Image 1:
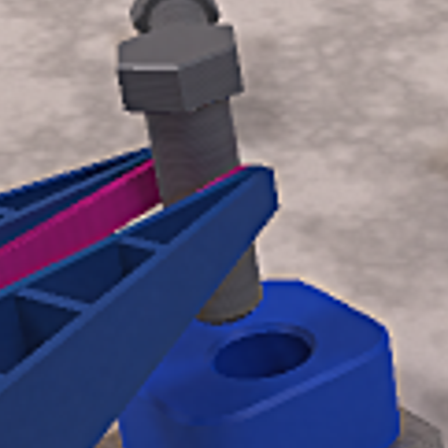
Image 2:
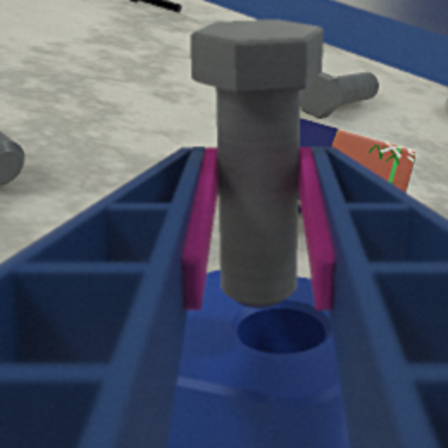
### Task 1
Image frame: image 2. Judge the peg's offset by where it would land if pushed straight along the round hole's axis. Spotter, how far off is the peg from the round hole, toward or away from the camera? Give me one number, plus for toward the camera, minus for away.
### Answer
+2.5 mm

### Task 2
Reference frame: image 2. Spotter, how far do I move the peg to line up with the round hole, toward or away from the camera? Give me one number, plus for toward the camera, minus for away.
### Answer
-2.5 mm

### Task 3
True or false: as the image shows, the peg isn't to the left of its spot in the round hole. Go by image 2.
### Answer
False

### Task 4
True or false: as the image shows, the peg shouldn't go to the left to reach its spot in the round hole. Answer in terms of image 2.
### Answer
True
